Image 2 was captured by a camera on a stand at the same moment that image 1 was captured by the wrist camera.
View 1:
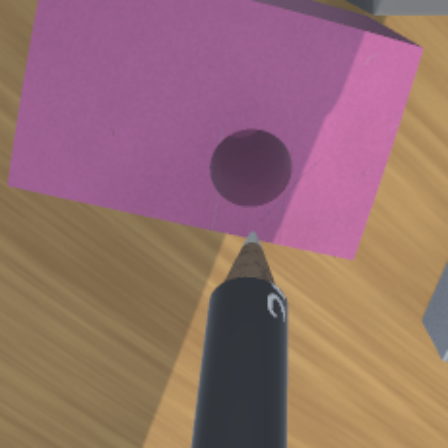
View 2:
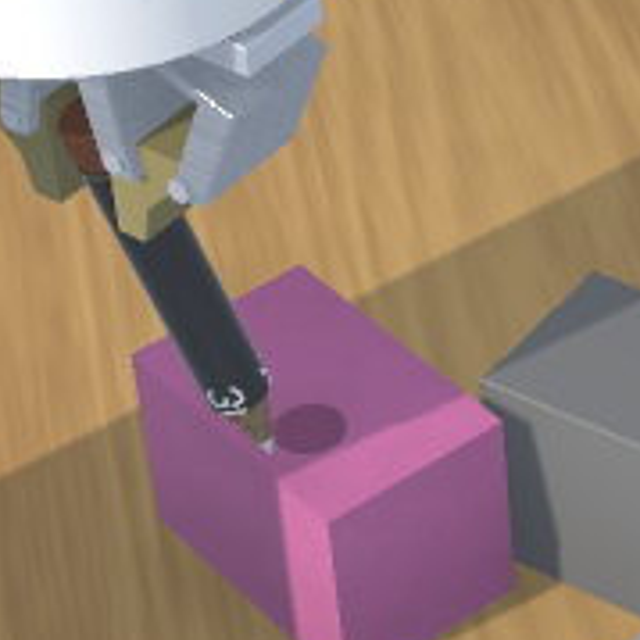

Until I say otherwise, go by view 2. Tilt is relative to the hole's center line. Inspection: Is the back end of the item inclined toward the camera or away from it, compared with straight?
The back end is inclined 6° toward the camera.

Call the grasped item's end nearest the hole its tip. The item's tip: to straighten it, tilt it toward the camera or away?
Toward, by 6°.

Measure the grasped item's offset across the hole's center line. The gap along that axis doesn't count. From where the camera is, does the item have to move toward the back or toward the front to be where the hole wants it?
back

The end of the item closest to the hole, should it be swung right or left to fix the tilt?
It should be swung left.

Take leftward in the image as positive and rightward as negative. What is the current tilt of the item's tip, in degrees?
-14°

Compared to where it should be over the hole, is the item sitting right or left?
left

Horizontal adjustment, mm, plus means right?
8.1 mm
